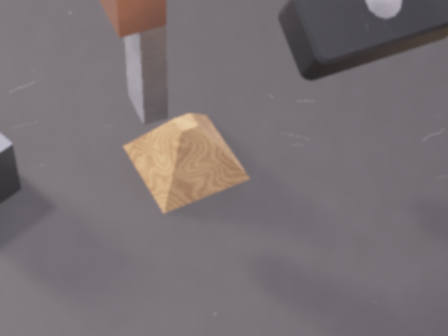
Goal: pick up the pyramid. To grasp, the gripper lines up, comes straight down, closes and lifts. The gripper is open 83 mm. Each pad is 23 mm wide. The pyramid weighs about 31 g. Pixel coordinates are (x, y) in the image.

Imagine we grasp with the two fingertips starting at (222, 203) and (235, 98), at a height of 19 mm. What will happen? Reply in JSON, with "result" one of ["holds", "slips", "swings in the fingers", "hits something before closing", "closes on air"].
{"result": "slips"}
